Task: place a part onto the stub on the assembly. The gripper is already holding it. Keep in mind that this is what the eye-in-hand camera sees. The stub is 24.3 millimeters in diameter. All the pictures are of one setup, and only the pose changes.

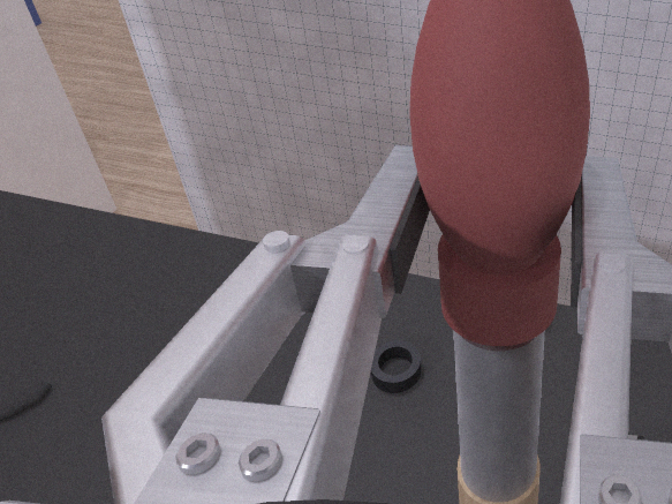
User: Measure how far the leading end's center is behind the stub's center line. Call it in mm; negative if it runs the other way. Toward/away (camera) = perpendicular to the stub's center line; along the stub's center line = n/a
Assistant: 0.0
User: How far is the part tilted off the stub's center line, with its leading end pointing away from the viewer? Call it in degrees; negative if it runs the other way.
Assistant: 0

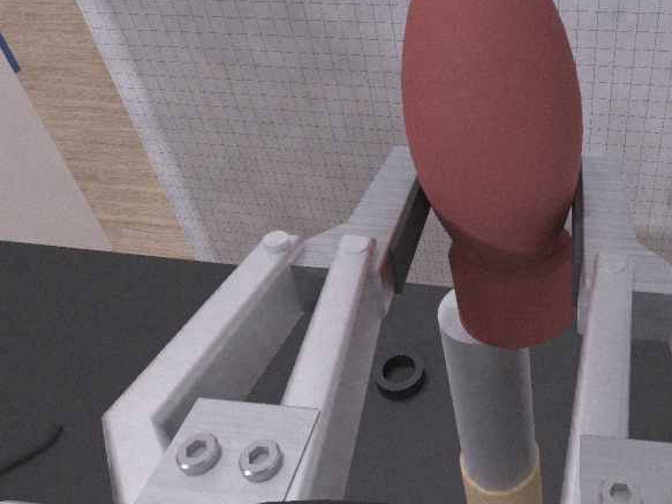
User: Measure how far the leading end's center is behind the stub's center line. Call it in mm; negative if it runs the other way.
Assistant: -9.6
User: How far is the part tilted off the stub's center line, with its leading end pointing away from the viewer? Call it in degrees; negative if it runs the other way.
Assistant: -5

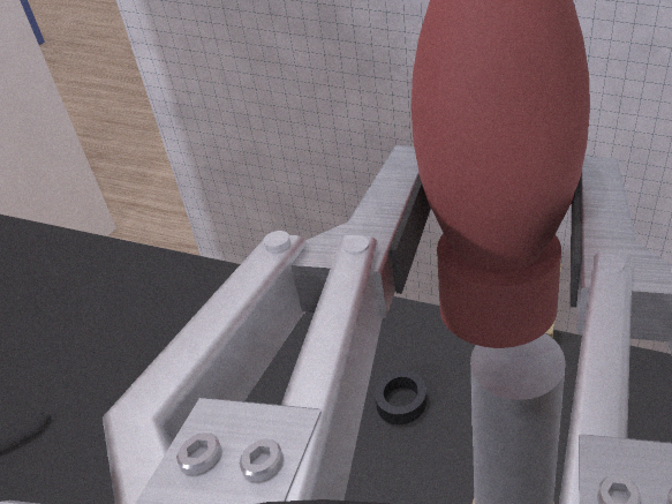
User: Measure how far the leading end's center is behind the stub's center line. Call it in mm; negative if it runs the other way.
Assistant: 5.8
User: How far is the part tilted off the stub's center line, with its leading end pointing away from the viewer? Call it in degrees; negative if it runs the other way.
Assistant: -2

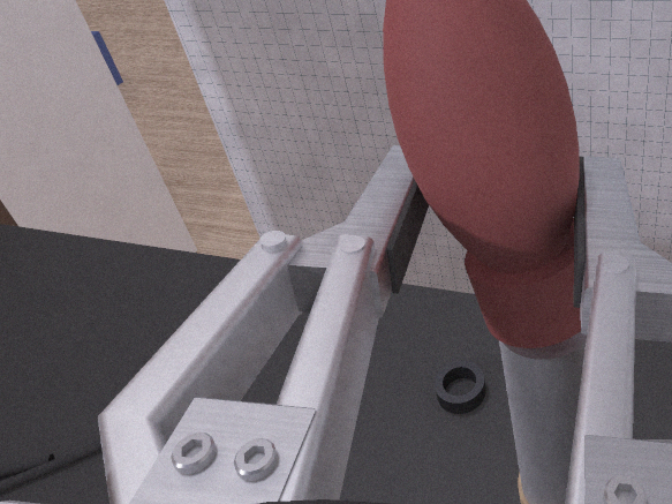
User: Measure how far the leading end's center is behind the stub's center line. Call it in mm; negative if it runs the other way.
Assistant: 0.1
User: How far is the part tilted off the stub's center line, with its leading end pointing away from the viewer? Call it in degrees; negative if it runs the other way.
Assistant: -3

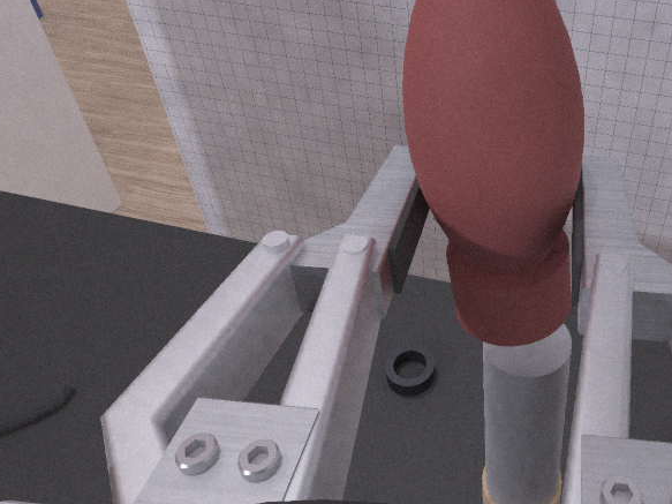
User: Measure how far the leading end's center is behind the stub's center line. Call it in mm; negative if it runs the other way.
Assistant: -1.3
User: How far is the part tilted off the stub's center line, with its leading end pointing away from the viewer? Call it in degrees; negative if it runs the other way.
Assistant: -1

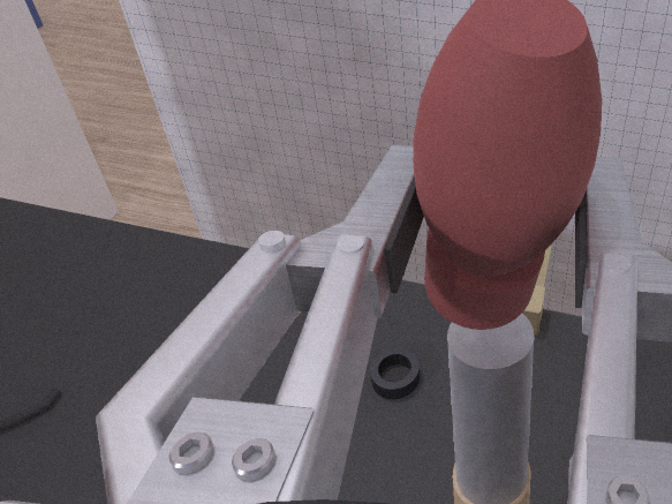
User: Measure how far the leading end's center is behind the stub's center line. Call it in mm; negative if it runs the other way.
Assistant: 4.5
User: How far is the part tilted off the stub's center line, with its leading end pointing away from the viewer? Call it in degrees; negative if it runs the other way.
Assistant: 17

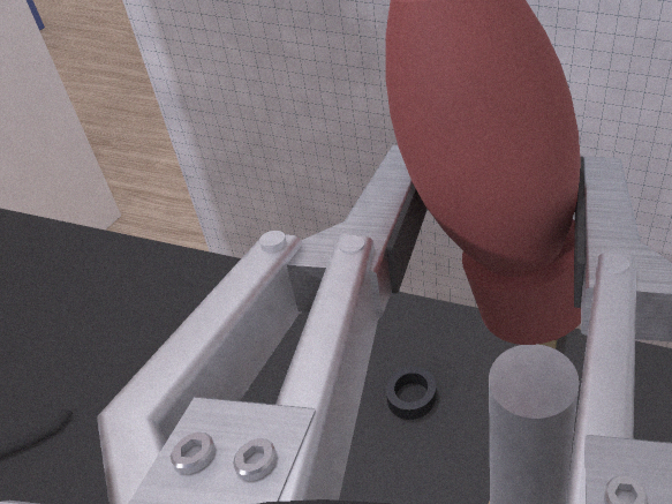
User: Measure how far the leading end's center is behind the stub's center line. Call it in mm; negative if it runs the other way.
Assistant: 6.7
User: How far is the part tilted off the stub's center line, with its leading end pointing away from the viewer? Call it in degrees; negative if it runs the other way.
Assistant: 3
